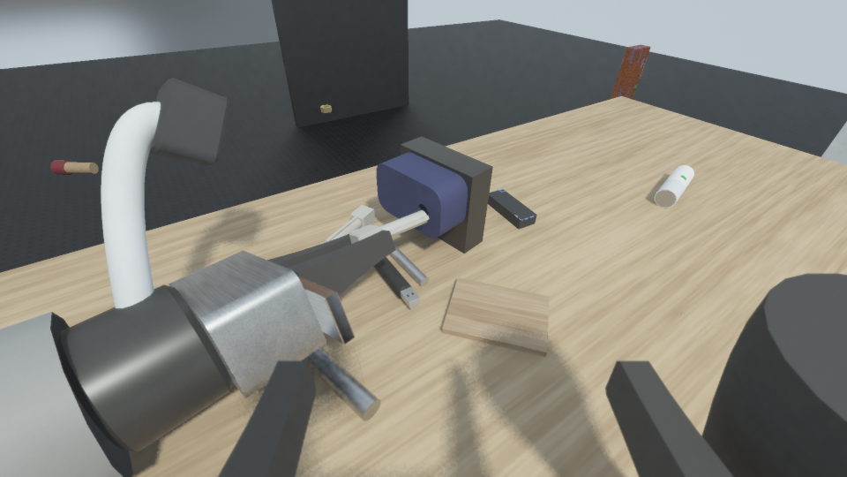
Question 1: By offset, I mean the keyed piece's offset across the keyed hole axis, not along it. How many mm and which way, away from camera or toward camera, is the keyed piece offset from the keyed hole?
4.4 mm toward the camera.

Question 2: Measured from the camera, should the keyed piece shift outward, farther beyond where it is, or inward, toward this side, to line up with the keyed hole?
Outward

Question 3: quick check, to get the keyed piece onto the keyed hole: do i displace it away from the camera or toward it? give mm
away from the camera, 4.4 mm

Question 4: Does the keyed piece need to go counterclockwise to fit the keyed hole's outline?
No

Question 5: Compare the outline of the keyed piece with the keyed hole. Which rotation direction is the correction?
Clockwise

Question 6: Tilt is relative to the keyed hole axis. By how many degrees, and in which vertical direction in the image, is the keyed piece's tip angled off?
5.8° down

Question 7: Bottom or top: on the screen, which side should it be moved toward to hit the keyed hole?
top

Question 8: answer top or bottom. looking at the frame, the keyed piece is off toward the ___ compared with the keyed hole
bottom

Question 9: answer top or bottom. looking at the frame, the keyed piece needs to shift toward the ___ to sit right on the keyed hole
top
